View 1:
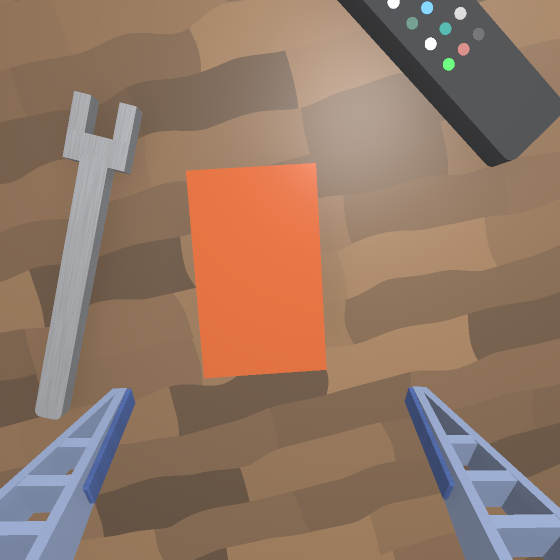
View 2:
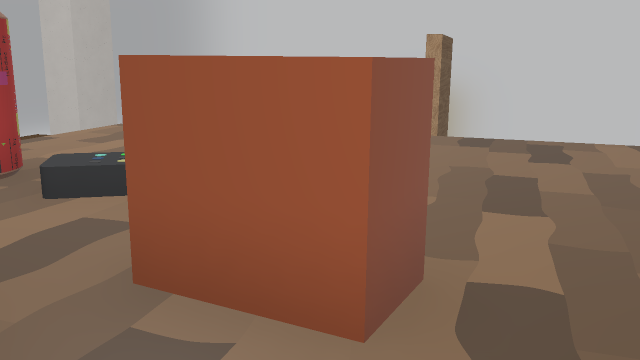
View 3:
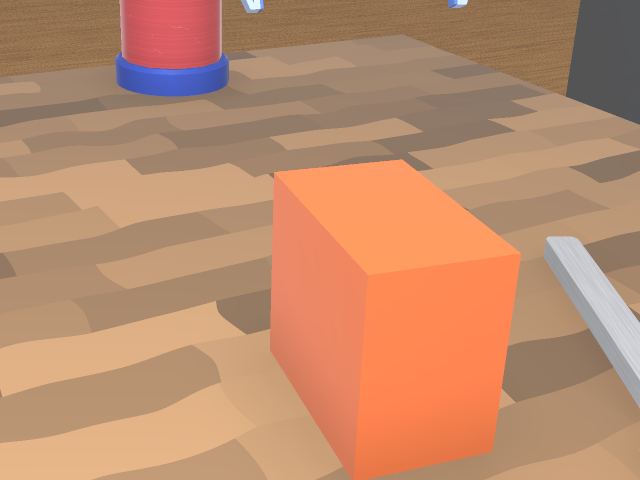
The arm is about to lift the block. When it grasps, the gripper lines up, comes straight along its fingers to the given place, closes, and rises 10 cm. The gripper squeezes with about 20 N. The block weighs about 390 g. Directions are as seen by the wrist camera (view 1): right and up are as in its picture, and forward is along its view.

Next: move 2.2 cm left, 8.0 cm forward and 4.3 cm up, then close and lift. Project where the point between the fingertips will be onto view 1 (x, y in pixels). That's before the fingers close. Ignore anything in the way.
[229, 254]

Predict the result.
A finger hits the block on the way in.

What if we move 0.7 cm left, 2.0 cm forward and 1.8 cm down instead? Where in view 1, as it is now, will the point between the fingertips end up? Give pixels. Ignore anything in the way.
[249, 432]

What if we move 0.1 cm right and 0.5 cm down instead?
[276, 414]
